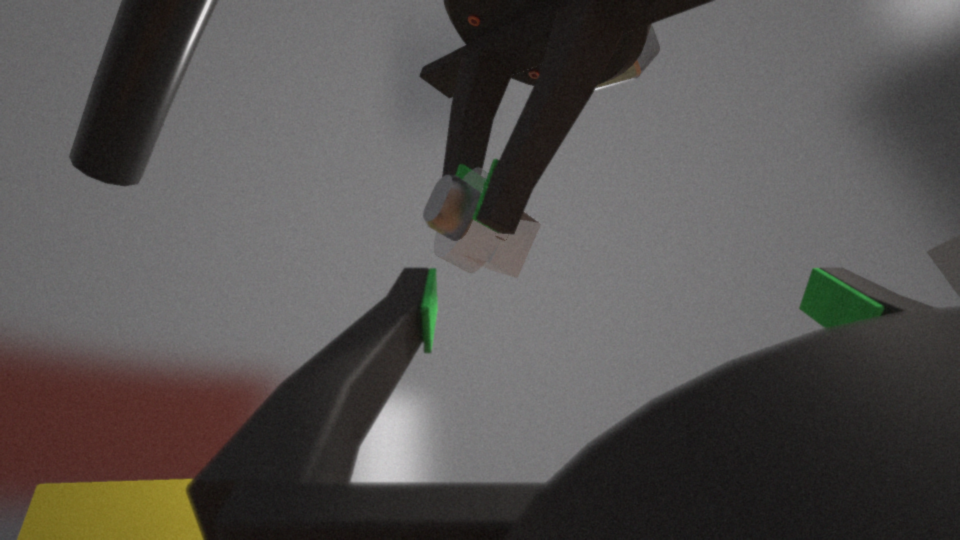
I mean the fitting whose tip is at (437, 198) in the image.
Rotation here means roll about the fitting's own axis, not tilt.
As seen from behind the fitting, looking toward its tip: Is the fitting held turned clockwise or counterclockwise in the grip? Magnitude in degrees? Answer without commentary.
5° counterclockwise
